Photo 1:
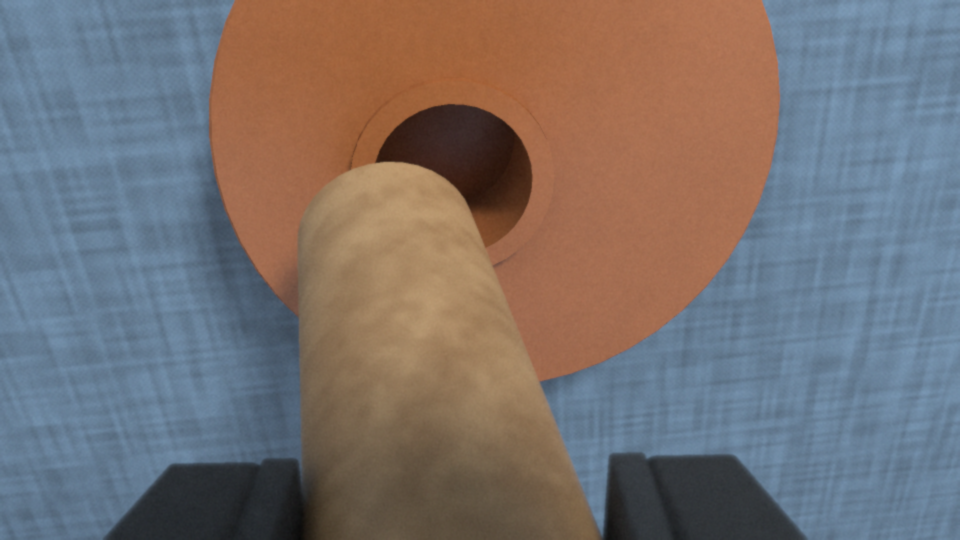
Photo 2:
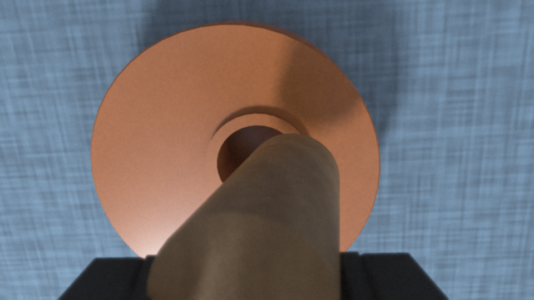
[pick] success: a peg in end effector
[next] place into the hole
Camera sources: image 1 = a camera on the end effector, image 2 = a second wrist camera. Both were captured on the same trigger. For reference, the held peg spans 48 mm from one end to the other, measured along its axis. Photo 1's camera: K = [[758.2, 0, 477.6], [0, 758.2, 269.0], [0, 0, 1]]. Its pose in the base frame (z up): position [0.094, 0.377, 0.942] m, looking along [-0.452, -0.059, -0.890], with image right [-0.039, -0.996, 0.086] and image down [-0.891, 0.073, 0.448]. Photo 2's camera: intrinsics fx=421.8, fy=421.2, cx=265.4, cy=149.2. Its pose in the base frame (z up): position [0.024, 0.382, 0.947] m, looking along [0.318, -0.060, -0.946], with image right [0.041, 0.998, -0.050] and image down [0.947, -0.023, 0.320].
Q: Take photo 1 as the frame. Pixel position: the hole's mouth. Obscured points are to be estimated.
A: (453, 183)

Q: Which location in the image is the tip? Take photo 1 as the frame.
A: (387, 242)

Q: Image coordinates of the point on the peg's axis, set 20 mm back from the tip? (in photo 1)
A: (411, 357)

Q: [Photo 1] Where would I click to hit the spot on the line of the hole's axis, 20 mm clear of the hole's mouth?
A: (464, 250)

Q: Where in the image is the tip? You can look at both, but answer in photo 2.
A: (292, 179)

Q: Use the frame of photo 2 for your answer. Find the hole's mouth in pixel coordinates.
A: (258, 165)

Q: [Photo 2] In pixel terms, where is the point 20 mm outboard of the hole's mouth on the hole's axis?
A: (251, 201)

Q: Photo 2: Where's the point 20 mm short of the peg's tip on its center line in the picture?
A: (279, 210)

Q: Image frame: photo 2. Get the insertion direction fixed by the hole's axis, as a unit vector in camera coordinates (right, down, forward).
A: [0.05, -0.32, 0.95]

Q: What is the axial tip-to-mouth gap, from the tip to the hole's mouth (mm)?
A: 13 mm

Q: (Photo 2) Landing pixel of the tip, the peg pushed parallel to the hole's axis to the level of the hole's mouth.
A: (291, 158)

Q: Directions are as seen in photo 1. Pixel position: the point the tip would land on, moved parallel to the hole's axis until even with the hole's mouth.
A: (389, 199)

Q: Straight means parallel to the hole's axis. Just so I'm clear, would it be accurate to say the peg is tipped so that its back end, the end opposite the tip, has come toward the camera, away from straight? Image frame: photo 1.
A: No

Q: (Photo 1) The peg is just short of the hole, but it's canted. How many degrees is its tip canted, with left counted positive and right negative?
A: +7°

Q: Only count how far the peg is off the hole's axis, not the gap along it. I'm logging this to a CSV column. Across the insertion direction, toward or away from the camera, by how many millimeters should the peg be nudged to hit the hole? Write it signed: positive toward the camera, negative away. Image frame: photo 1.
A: 2

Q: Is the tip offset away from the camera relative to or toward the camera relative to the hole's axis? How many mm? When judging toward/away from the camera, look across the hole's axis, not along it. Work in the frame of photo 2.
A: toward, 3 mm

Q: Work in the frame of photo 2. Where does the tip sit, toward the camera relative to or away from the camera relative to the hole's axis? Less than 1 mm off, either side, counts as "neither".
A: toward
